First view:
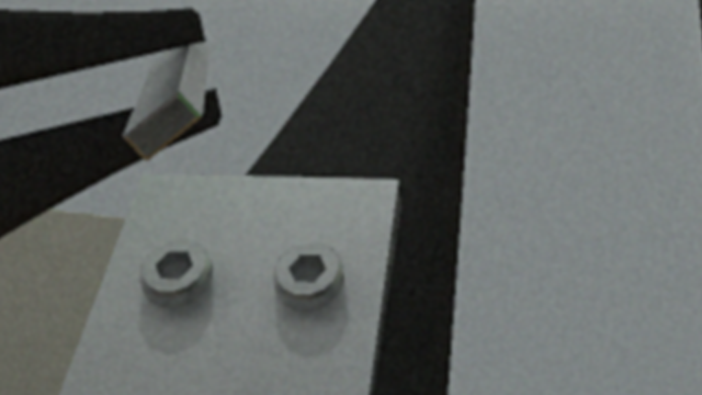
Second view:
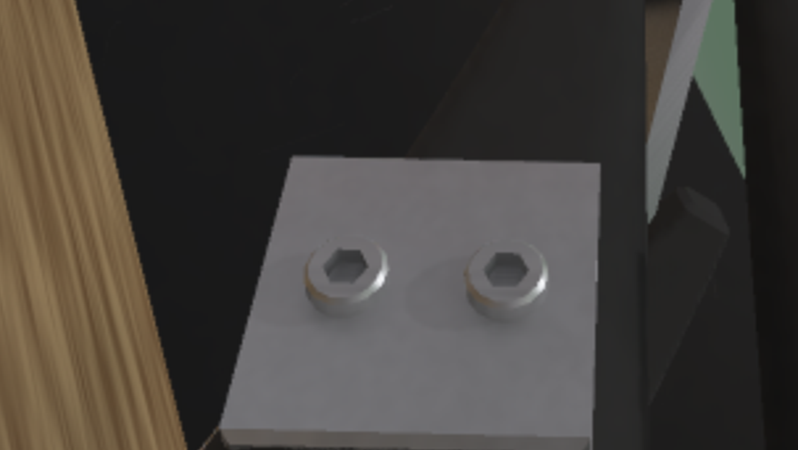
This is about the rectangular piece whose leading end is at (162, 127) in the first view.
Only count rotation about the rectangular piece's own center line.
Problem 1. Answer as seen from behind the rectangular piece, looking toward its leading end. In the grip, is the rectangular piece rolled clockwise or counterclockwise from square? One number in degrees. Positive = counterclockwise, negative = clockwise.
-27
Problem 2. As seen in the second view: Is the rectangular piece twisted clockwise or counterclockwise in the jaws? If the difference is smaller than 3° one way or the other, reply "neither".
Clockwise
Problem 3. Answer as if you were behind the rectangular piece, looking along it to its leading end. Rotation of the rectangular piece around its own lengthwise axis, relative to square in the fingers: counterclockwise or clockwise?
Clockwise
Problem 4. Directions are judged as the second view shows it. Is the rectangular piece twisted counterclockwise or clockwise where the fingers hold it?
Clockwise
